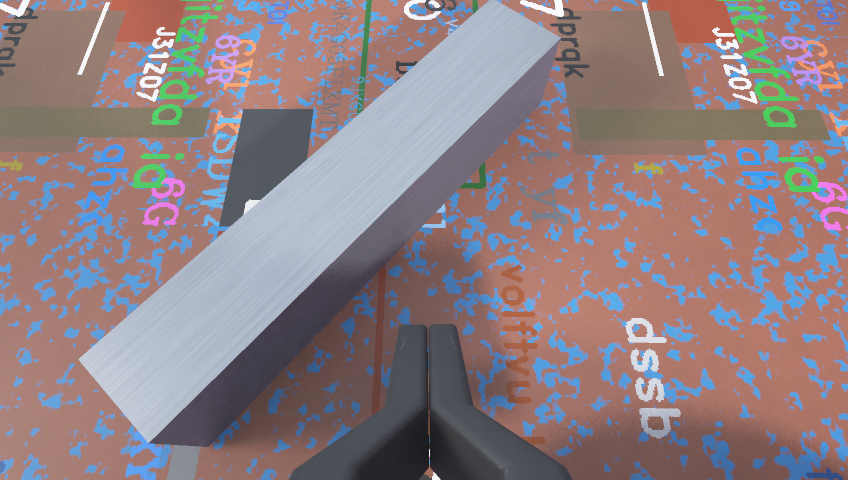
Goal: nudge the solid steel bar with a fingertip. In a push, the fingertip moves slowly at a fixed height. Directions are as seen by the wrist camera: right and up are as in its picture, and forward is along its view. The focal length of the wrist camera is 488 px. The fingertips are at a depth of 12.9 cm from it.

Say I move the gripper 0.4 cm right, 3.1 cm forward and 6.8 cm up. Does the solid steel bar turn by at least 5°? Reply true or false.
true
